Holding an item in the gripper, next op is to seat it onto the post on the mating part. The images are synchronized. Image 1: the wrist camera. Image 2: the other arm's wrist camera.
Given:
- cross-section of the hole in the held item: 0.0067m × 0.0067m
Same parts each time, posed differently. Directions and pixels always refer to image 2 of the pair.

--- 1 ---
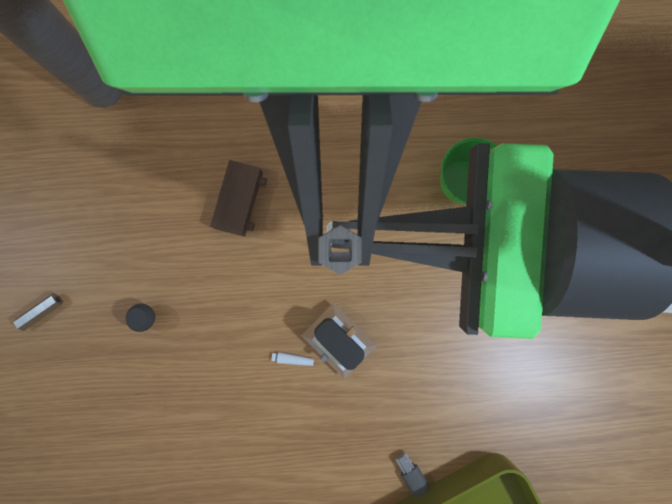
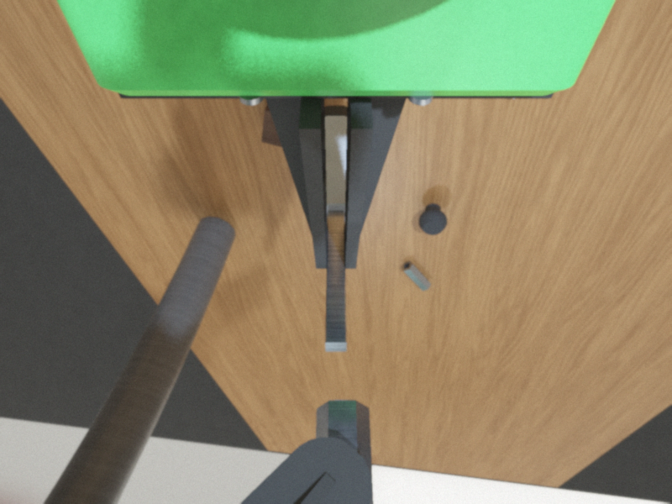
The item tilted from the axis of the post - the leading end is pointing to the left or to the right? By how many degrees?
0 degrees

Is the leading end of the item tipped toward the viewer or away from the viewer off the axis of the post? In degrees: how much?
0 degrees

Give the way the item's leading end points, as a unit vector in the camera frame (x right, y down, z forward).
[0.00, -0.79, 0.61]

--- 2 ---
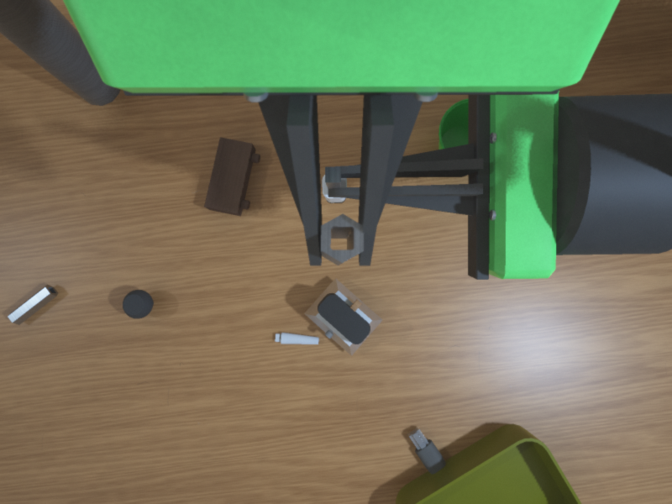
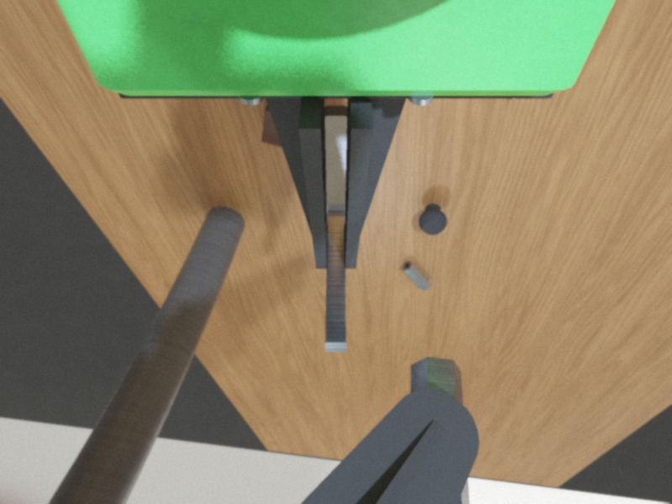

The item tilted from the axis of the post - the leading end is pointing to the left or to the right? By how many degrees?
right, 7 degrees

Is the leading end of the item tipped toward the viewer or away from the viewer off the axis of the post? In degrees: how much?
away, 3 degrees

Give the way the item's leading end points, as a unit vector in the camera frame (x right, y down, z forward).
[0.12, -0.76, 0.64]
